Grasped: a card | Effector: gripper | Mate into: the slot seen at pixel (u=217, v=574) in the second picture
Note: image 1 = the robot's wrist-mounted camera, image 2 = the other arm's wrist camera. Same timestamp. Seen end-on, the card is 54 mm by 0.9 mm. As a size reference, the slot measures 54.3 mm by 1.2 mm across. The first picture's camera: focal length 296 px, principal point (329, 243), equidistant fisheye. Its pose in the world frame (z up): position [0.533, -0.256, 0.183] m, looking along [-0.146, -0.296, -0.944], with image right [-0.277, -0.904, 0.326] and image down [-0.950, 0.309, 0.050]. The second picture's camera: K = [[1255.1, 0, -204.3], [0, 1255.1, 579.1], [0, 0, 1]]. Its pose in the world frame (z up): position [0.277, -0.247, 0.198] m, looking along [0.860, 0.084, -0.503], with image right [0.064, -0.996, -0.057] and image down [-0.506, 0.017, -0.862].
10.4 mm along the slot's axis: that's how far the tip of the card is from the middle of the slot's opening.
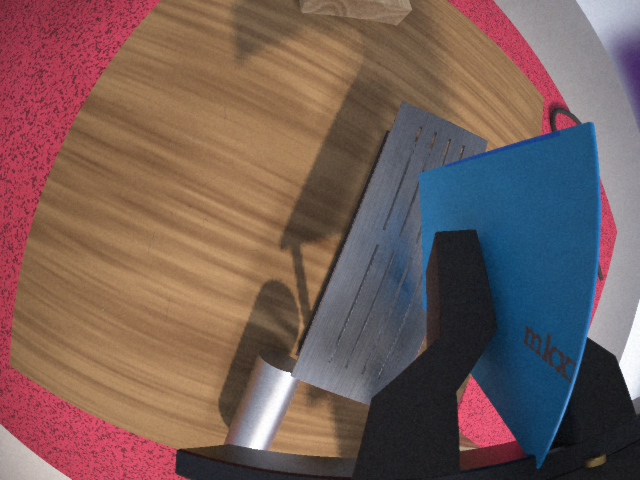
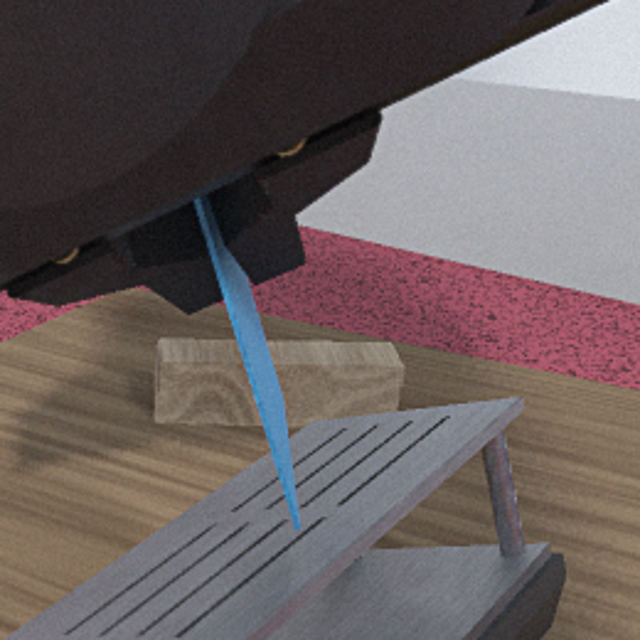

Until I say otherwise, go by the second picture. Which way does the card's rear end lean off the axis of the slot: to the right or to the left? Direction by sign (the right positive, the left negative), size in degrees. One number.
-4

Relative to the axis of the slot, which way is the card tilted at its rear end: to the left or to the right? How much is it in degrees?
4 deg left
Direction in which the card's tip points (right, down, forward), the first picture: [0.04, -0.14, 0.99]
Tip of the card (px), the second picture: (289, 459)

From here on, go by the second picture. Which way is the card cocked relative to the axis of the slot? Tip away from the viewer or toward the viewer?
Away
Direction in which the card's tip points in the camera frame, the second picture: [0.42, 0.80, 0.42]
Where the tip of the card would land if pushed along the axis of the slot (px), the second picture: (300, 508)
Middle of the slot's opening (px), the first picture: (387, 317)

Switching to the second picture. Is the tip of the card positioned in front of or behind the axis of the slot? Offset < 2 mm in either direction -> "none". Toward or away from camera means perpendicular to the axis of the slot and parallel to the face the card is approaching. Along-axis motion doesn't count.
Behind
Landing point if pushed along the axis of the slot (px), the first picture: (415, 245)

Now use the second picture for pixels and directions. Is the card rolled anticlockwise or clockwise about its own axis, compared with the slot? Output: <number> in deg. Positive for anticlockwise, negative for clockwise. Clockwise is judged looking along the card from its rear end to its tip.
27

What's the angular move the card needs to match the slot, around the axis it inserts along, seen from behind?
27 degrees clockwise
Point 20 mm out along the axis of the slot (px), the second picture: (191, 471)
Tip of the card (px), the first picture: (422, 242)
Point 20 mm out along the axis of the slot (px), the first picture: (397, 325)
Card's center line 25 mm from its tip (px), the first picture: (444, 254)
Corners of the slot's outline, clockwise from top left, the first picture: (408, 259), (411, 260), (364, 372), (361, 371)
